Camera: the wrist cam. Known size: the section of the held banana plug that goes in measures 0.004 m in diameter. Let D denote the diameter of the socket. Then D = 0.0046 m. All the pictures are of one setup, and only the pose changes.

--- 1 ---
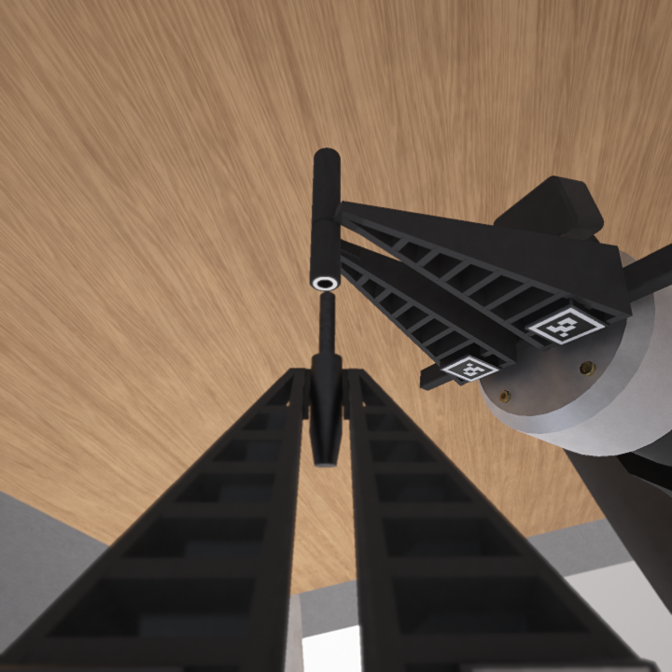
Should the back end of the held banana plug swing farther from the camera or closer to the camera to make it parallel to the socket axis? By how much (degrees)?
0°

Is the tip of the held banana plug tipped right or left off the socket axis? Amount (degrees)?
0°

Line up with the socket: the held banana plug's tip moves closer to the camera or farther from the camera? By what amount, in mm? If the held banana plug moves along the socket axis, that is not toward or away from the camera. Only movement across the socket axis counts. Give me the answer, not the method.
Farther, 7.8 mm

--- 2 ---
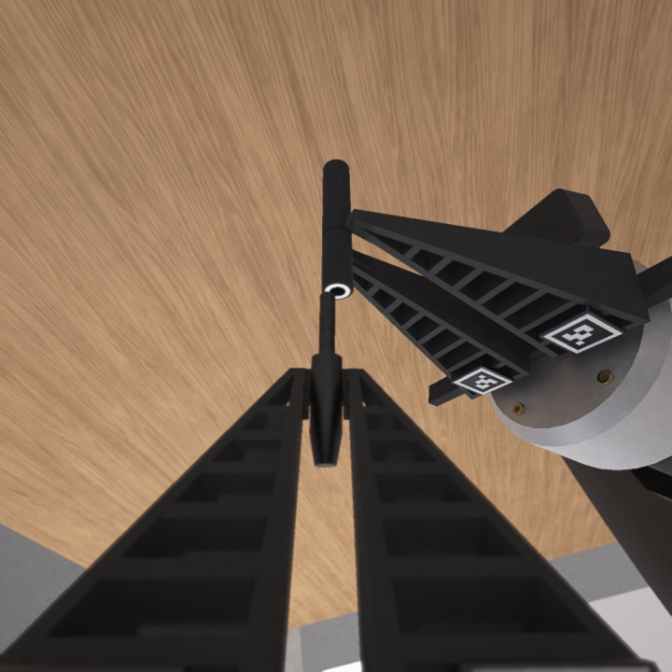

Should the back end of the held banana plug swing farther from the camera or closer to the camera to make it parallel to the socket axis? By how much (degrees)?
Closer, 3°

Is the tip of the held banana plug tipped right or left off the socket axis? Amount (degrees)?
Right, 1°

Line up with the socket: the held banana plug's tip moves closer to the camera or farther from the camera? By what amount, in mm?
Farther, 6.6 mm

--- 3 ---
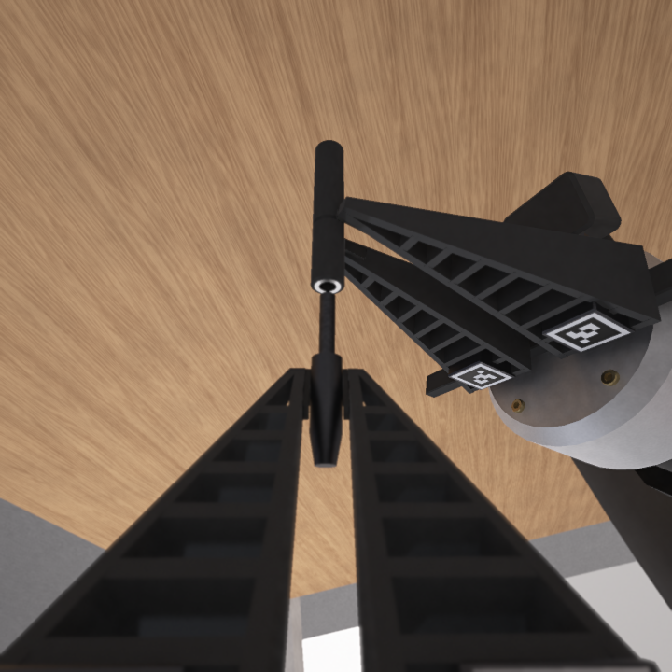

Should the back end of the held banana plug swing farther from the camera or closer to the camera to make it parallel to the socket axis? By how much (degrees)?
0°

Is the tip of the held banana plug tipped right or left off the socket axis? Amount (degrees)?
0°

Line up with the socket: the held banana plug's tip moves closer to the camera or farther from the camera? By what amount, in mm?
0.0 mm

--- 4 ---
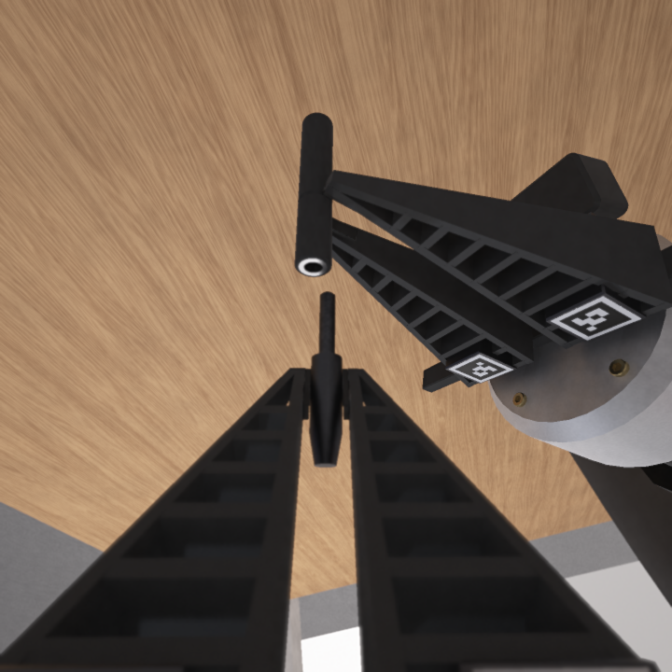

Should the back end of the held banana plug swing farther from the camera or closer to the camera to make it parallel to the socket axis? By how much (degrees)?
0°

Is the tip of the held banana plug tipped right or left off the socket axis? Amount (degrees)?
0°

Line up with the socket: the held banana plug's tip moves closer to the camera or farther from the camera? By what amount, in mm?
Closer, 9.3 mm

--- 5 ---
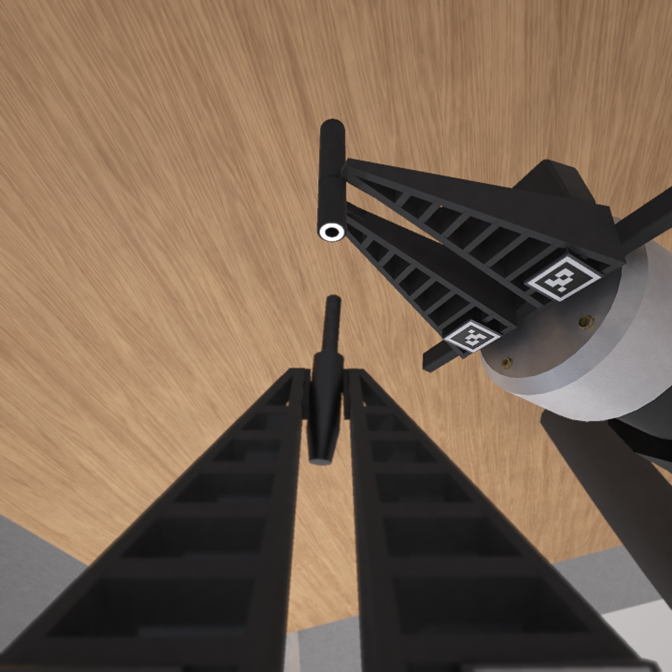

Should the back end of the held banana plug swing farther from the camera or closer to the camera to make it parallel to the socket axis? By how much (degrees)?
0°

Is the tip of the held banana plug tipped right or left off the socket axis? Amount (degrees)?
Right, 4°

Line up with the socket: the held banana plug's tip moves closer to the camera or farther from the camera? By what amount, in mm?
Farther, 2.2 mm

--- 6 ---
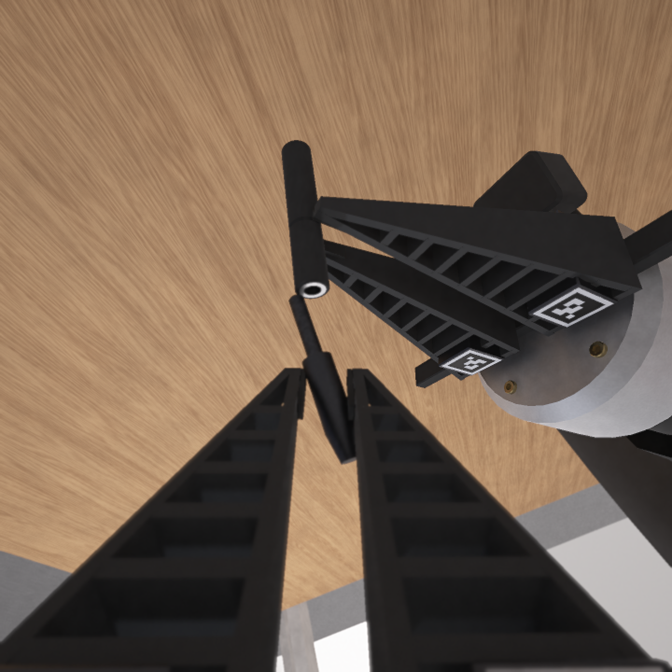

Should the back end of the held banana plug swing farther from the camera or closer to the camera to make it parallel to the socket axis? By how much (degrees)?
0°

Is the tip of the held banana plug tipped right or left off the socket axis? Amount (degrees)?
Left, 11°

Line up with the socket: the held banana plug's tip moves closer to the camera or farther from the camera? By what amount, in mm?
Closer, 1.8 mm

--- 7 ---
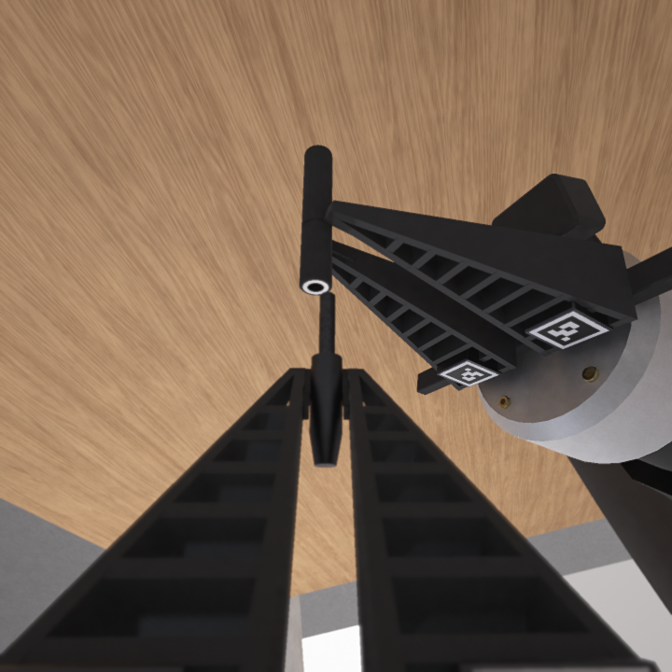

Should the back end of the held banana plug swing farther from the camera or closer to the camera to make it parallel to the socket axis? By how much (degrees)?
0°

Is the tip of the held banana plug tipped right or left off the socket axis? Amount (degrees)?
0°

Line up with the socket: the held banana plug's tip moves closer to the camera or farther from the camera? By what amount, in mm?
Farther, 3.6 mm

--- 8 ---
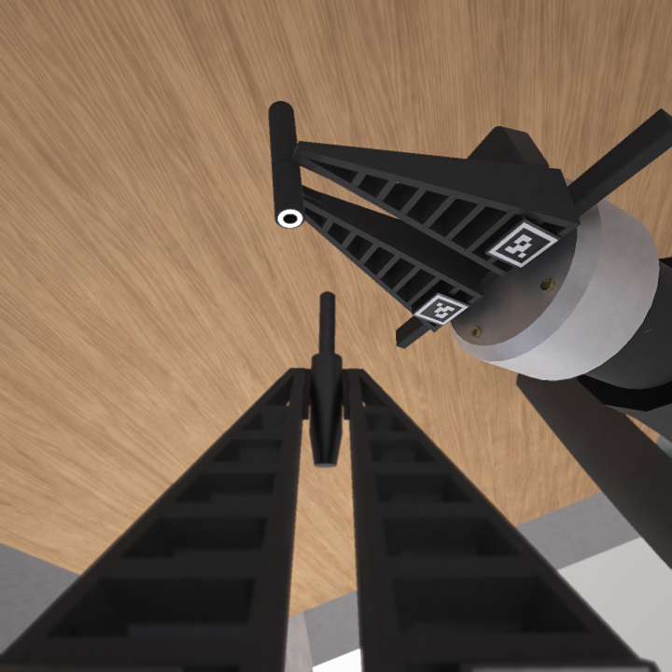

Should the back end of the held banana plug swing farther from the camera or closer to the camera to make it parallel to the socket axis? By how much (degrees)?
Closer, 2°

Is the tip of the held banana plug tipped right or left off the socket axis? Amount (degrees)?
Right, 7°

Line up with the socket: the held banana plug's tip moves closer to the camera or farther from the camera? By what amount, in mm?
Farther, 1.9 mm
